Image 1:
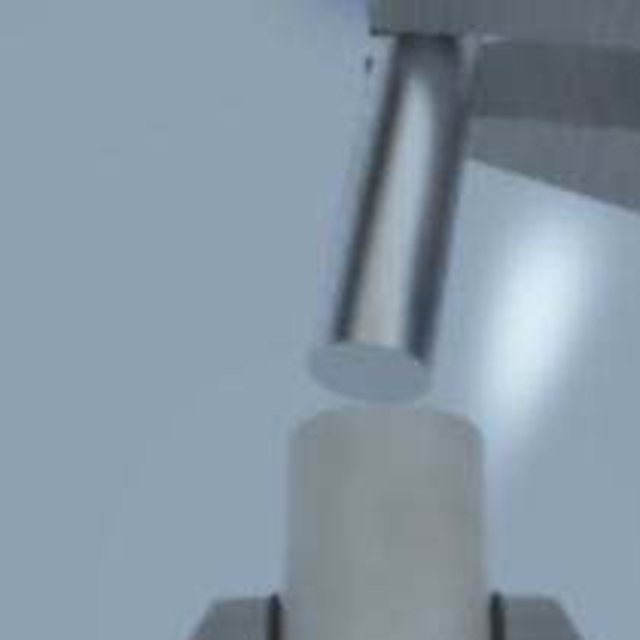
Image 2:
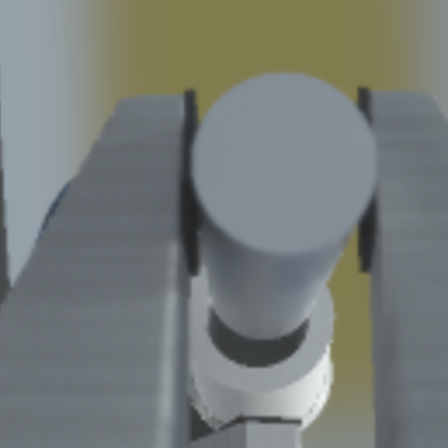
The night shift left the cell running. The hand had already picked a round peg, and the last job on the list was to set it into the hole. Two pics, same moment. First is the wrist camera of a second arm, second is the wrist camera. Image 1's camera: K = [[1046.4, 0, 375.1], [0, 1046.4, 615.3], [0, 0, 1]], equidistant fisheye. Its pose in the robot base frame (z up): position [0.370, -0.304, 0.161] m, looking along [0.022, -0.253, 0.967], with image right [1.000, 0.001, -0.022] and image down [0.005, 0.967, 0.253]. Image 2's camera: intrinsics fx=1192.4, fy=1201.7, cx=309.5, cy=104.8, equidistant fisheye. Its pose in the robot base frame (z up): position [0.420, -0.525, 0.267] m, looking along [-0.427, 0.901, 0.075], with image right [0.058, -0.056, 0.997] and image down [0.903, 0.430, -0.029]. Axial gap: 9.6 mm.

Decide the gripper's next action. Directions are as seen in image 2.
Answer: Swing the round peg's rear end 9° away from the camera, pivoting on its tip. Shift the round peg 0.9 mm left and 1.9 mm toward the camera. Then slide it straight in.
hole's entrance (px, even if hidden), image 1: (385,444)
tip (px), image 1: (369,374)
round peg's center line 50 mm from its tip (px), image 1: (423,77)
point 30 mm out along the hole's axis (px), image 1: (384,230)
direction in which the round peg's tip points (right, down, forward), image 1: [-0.15, 0.96, -0.25]
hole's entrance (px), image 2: (257,316)
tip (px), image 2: (263,285)
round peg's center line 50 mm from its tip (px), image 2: (275,214)
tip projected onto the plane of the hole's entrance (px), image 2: (263,304)
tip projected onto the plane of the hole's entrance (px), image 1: (369,447)
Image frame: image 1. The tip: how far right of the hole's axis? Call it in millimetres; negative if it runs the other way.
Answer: -1.9
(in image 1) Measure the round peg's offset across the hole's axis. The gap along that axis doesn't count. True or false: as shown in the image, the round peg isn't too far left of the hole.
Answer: False
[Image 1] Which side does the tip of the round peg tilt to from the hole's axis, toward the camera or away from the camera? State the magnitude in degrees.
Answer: toward, 1°
